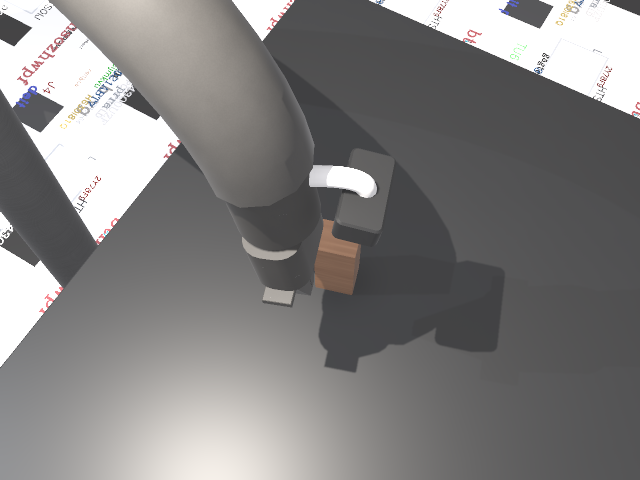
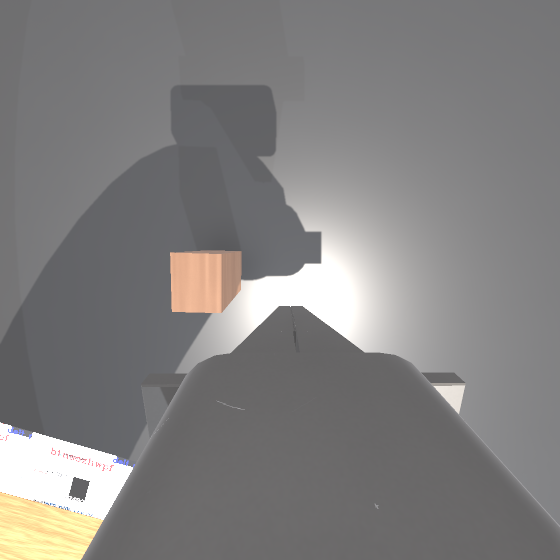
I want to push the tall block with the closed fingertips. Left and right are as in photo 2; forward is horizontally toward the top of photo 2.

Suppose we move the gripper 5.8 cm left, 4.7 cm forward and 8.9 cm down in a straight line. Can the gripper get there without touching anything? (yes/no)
no
